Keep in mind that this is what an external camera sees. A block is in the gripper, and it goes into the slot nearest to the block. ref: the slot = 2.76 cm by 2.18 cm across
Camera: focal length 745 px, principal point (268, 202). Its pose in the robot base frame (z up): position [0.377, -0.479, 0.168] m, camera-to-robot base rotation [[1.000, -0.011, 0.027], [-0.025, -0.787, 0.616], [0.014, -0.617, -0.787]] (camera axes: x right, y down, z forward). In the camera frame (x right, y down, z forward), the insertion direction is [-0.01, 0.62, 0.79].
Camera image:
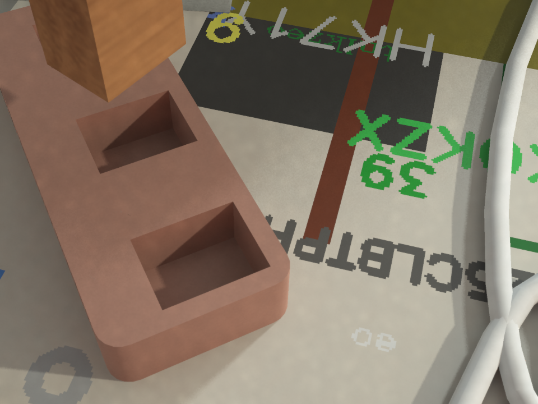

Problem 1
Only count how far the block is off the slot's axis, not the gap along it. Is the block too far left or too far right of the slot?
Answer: left
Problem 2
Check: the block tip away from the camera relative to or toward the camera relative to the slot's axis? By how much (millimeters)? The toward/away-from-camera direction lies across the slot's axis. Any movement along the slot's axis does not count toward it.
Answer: toward, 0.3 mm
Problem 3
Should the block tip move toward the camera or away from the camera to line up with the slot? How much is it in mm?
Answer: away, 0.3 mm
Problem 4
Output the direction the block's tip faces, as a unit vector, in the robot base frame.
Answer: [0.00, 0.00, -1.00]
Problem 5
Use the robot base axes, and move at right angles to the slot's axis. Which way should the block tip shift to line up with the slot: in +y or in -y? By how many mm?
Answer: +y, 0.5 mm
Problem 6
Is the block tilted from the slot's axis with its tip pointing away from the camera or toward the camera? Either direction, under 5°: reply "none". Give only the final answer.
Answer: none
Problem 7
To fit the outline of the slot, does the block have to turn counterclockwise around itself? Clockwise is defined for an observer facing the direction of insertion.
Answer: no
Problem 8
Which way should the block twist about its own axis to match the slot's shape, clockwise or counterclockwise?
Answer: clockwise
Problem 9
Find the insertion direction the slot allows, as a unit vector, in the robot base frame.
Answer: [0.00, 0.00, -1.00]
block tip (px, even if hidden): (118, 56)
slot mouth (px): (135, 130)
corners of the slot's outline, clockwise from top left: (75, 119), (168, 90), (197, 140), (100, 173)
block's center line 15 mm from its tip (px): (108, 6)
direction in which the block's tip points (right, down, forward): [-0.01, 0.62, 0.79]
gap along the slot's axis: 26.6 mm
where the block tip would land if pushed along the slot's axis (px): (132, 131)
